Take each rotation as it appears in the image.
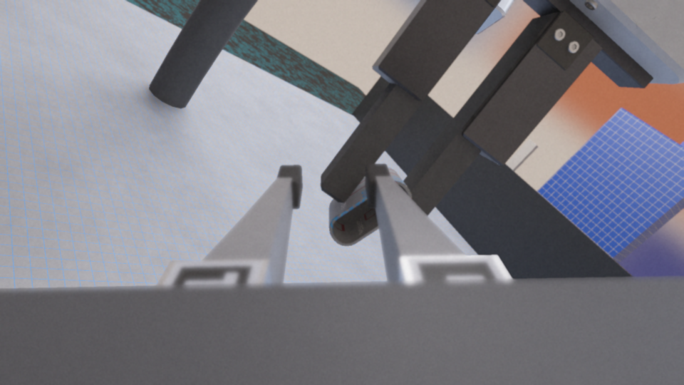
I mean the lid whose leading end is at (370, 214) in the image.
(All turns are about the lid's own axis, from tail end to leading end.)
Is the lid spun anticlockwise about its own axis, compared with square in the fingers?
no

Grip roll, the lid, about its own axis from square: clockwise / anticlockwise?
clockwise
